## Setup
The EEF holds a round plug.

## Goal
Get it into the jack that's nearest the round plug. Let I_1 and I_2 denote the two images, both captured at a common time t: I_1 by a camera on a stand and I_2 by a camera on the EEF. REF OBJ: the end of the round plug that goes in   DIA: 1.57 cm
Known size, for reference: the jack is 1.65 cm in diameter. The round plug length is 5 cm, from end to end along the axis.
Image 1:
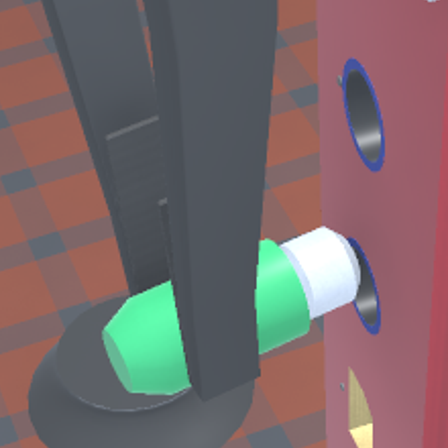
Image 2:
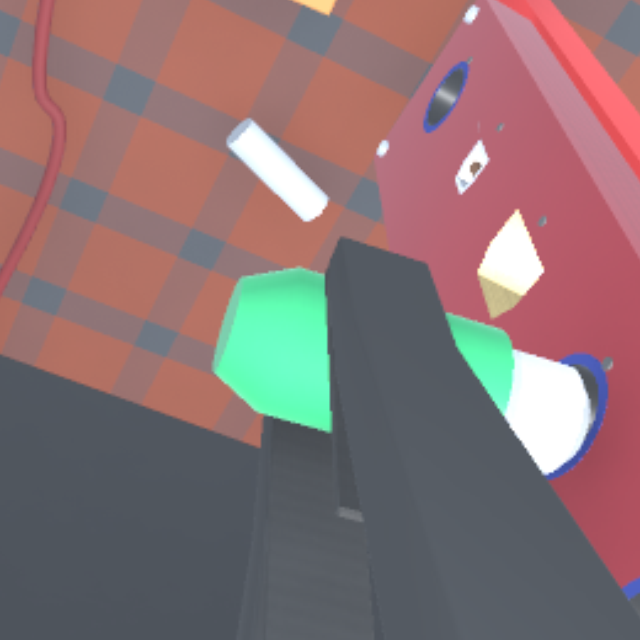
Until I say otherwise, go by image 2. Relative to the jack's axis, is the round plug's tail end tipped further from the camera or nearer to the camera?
Further
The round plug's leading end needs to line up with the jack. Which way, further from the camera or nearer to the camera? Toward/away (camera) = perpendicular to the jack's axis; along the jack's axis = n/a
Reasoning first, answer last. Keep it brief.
Image 2: tip at (568, 424), jack at (559, 415)
Image 1: tip at (346, 259), jack at (361, 286)
Let g be the gap along the axis, d the offset away from image 2's camera, and s the offset downward in image 2
s ≈ 0.6 mm
In image 2 it looks -1.5 mm out along the axis: 0.84 g + 0.55 d = -1.5
In image 1 it looks -5.9 mm across the axis (down is positive): 0.96 d + 0.28 s = -5.9
Solving: g = 2.4 mm, d = -6.3 mm
Answer: Further
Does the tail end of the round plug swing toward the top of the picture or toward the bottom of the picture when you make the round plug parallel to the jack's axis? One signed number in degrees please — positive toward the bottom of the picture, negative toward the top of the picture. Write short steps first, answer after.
Tip at (568, 424)
50 mm back along its center line: (230, 325)
If it were straight, that would be at (255, 280)
The difference has a component of 52.7 px toward the bottom of the picture
At about 7.75 px/mm, that's 52.7 / 7.75 = 6.8 mm
Its tail end leans asin(6.8 / 50) = 8° that way, so its tip points toward the top of the picture
Answer: -8
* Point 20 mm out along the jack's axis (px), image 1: (267, 313)
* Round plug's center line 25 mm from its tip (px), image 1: (235, 309)
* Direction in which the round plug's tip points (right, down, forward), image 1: [0.88, -0.42, 0.22]
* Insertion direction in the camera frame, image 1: [0.95, -0.29, 0.14]
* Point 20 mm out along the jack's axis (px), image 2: (448, 364)
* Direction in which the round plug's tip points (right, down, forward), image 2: [0.94, 0.28, 0.18]
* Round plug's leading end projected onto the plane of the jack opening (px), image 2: (581, 429)
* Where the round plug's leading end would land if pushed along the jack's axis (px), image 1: (357, 256)
